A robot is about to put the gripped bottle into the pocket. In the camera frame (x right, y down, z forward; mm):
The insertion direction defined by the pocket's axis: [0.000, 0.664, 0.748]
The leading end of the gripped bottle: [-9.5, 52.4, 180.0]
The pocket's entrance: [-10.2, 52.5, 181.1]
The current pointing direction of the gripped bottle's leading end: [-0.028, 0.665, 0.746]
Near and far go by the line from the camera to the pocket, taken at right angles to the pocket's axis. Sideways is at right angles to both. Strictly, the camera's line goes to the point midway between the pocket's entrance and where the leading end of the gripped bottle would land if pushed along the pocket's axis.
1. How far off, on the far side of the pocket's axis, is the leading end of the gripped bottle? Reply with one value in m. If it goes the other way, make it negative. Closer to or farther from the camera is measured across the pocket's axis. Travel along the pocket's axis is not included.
-0.0007

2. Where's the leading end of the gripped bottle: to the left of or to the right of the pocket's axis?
right

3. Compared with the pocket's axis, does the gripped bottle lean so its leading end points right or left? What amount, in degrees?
left, 2°
